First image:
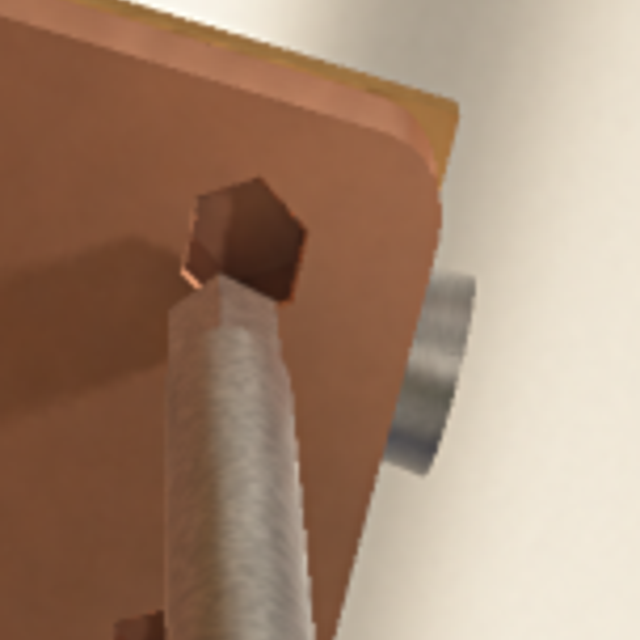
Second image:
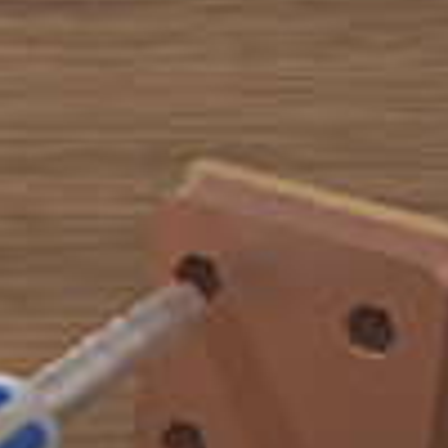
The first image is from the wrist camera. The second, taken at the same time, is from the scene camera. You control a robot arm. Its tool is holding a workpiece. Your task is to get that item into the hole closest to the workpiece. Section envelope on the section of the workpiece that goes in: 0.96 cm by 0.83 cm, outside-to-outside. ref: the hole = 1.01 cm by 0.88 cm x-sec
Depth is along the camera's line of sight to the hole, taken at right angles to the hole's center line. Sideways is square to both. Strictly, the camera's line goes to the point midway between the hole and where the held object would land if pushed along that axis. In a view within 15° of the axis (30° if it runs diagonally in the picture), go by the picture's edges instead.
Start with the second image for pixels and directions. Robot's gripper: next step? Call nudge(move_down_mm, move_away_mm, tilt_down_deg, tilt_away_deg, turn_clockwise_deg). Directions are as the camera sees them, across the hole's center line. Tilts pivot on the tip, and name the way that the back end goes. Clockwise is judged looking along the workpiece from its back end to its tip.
nudge(-2.7, 2.3, -1, 9, 18)
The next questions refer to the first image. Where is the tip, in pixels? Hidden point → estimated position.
x=224, y=336
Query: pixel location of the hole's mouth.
x=244, y=251
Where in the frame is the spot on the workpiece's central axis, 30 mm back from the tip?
x=234, y=527
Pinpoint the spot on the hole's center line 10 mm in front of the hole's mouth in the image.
x=240, y=285
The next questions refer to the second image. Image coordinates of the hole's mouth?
x=197, y=279
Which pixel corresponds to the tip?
x=184, y=305
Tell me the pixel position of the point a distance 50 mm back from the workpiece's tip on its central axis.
x=68, y=387
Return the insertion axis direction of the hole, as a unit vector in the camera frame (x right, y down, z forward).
[0.61, -0.34, 0.72]
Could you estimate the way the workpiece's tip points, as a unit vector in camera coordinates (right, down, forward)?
[0.51, -0.29, 0.81]
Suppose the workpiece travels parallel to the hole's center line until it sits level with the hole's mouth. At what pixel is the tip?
x=214, y=286
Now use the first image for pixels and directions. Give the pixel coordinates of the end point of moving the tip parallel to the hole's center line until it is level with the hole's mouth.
x=229, y=297
